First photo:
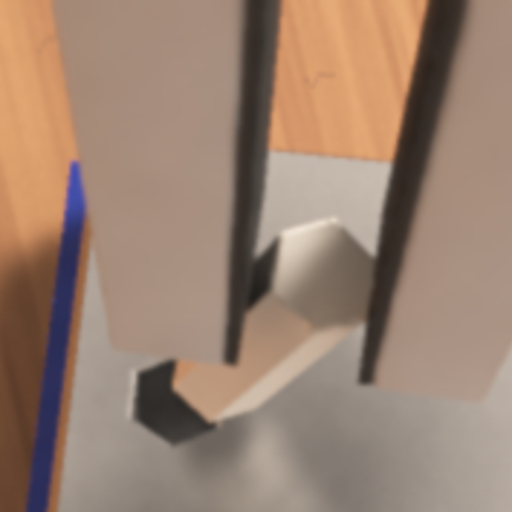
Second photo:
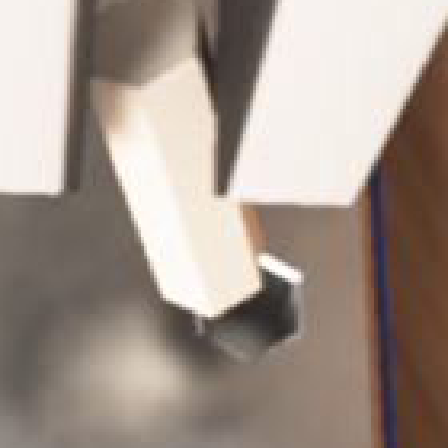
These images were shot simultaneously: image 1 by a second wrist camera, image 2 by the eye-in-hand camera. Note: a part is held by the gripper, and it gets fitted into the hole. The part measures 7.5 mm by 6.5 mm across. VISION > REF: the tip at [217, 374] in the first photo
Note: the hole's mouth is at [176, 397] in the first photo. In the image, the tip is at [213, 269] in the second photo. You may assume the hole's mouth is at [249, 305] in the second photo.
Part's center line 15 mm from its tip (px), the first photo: [277, 319]
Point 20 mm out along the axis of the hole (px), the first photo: [176, 272]
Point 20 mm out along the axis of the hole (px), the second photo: [291, 179]
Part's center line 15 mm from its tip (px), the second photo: [172, 139]
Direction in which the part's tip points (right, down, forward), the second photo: [0.25, 0.34, 0.91]
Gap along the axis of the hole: 0.0056 m
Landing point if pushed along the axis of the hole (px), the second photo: [204, 301]
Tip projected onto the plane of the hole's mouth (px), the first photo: [216, 405]

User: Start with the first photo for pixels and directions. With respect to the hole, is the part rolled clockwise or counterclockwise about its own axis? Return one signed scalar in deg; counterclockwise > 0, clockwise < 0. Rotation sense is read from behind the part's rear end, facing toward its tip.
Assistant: -3

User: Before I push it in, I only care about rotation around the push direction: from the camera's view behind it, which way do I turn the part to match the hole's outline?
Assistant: Counterclockwise

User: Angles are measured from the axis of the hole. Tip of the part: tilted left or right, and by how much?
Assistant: Left by 14°

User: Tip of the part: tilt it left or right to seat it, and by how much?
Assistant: Right by 14°

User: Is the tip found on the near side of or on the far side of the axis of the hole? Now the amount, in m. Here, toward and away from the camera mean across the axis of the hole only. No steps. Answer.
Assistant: Near side, 0.0006 m

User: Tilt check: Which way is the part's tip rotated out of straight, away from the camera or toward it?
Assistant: The tip is rotated 10° away from the camera.

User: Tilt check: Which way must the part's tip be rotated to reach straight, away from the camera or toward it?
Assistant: The tip must be rotated 10° toward the camera.
